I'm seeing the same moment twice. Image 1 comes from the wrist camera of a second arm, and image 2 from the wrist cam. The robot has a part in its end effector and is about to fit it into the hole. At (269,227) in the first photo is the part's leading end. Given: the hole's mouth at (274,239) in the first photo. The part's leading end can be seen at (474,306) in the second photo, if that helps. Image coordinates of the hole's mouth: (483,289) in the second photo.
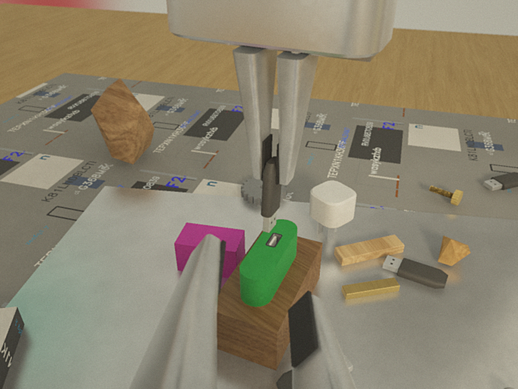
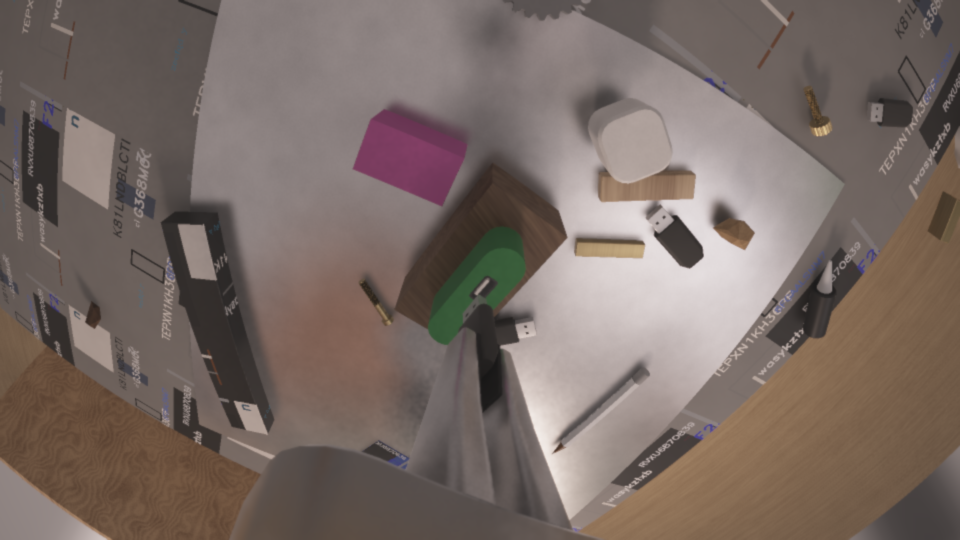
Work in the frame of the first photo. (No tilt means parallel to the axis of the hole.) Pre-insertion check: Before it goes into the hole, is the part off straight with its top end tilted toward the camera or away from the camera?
Its top end is tilted 6° away from the camera.

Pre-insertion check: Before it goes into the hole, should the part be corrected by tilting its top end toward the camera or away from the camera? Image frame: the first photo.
Its top end should be tilted 6° toward the camera.

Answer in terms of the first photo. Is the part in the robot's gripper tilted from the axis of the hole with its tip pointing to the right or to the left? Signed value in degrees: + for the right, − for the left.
-3

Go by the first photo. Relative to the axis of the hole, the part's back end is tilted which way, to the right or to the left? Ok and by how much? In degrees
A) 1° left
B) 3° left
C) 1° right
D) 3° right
D

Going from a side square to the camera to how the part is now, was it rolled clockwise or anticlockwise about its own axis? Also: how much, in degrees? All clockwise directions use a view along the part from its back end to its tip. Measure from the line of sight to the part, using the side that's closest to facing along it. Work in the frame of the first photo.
20° clockwise

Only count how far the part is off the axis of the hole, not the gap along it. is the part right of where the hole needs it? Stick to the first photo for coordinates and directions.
no

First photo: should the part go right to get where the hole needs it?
yes

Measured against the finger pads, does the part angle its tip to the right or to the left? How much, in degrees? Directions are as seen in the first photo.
0°

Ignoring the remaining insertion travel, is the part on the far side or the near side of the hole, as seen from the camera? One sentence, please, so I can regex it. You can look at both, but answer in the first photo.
It is on the near side.
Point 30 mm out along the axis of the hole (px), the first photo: (274,201)
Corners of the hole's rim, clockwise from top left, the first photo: (274,233), (281,235), (274,246), (266,244)
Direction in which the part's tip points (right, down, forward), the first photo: [-0.05, 0.89, 0.45]
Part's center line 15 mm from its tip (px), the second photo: (475,324)
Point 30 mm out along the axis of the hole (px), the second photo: (481,329)
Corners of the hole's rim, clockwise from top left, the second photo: (487,277), (496,283), (479,301), (470,295)
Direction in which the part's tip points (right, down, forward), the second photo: [-0.04, -0.42, 0.90]
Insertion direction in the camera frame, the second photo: [0.03, -0.50, 0.86]
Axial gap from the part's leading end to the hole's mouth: 12 mm
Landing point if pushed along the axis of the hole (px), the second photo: (475,292)
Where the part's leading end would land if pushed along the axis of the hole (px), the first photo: (269,242)
